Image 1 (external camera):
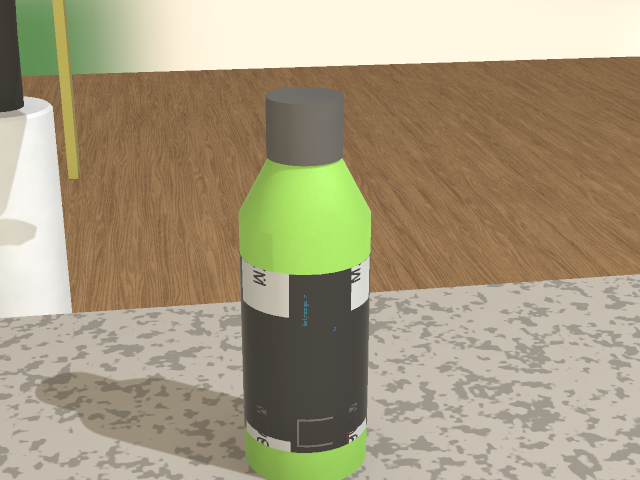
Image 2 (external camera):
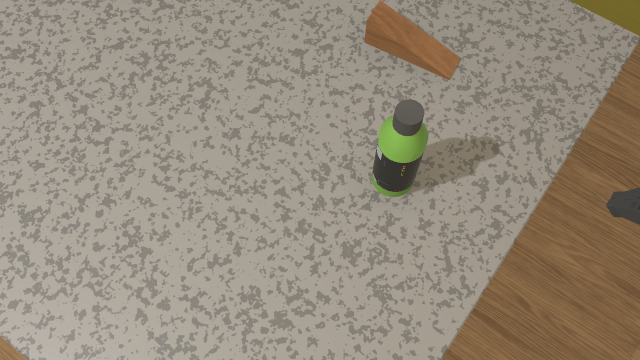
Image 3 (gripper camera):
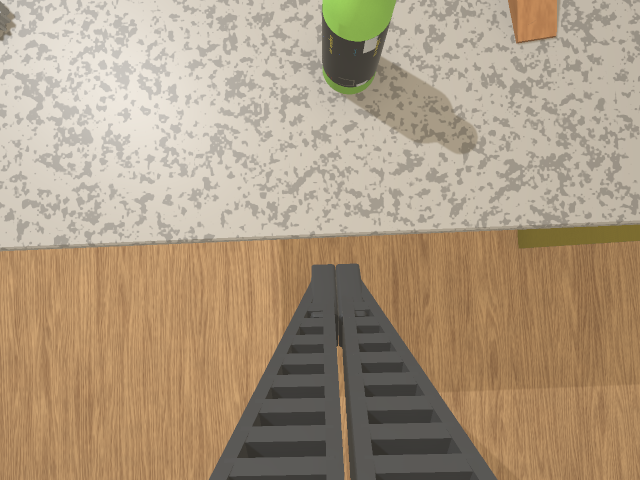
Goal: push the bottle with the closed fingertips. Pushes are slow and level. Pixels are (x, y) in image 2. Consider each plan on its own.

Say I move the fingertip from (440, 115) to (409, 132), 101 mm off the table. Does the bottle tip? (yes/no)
yes

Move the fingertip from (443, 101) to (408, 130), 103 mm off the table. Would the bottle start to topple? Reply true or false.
true
